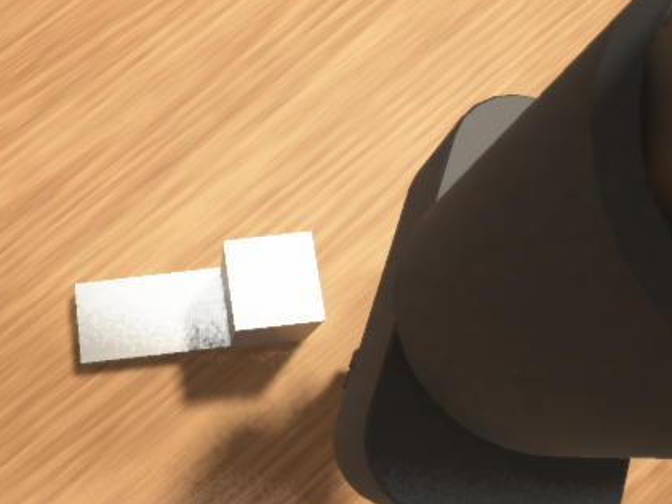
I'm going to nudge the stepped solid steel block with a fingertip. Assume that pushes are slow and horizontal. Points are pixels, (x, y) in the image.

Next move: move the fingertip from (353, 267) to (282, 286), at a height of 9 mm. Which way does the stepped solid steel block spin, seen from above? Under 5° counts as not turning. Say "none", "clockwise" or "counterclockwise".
none
